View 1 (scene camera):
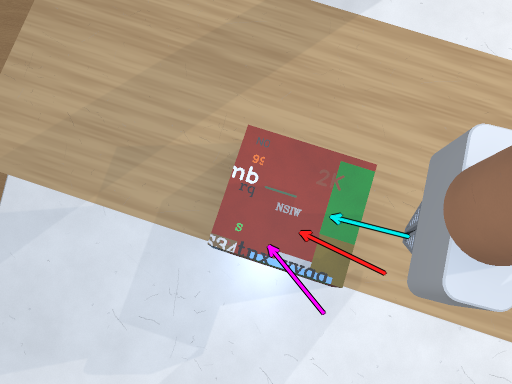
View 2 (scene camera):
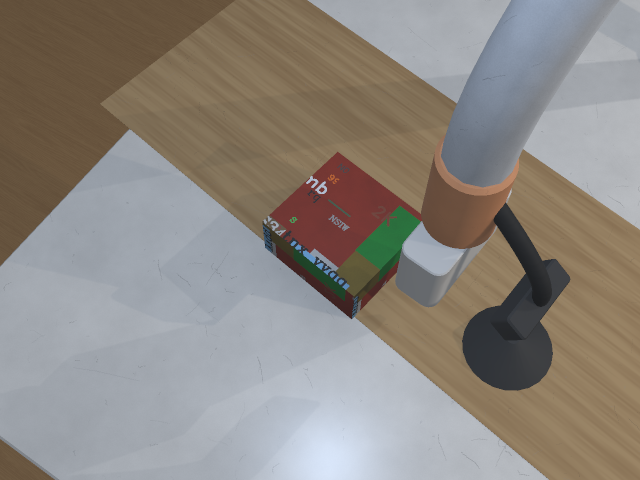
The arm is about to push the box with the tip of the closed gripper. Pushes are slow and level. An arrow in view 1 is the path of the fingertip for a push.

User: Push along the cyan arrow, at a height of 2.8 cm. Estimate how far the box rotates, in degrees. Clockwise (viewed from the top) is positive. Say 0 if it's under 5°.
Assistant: 0
